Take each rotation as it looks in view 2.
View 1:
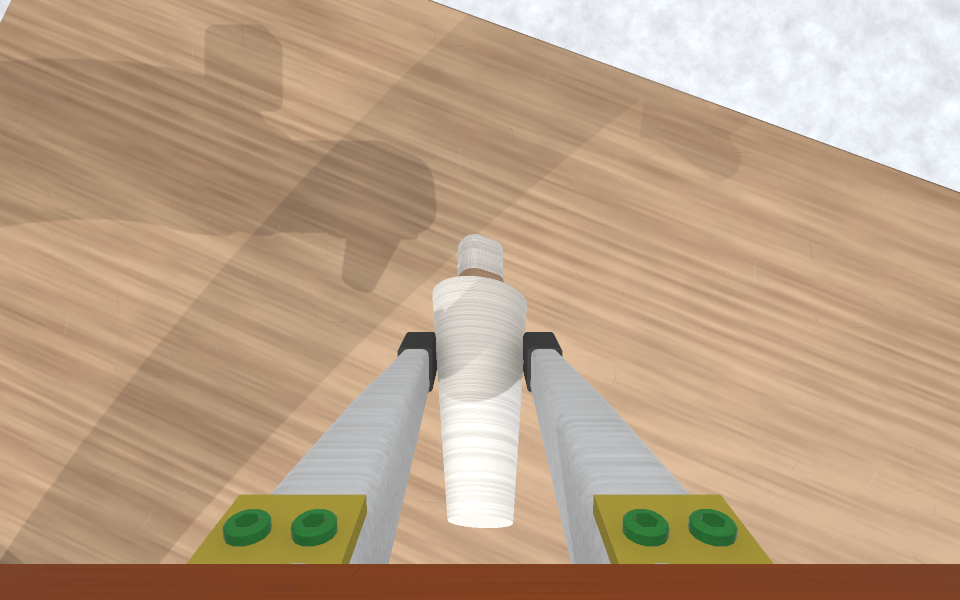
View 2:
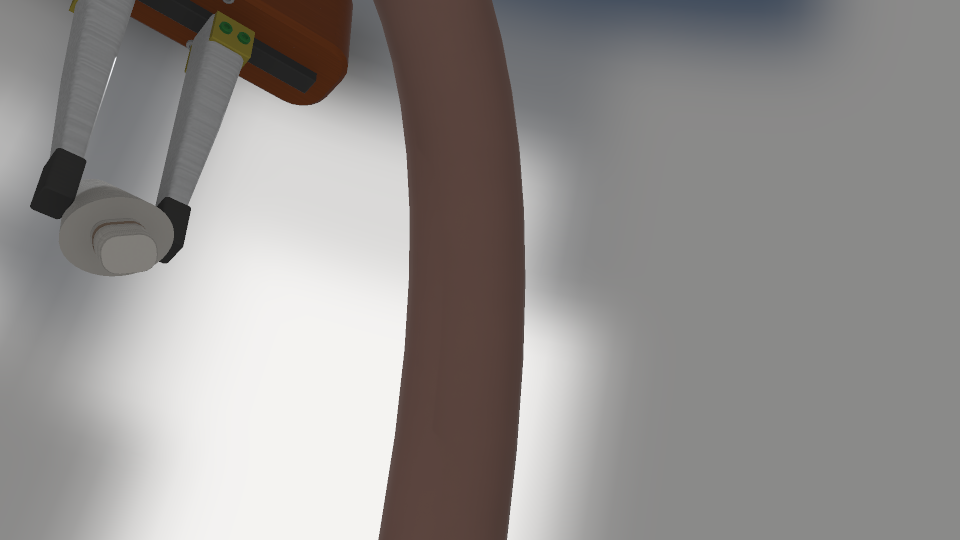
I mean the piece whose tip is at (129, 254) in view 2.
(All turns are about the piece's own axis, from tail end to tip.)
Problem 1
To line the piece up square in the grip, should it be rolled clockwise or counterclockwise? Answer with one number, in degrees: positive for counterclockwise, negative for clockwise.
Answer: -29
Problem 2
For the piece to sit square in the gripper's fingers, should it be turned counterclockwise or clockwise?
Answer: clockwise
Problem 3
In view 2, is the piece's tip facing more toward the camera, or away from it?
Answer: toward
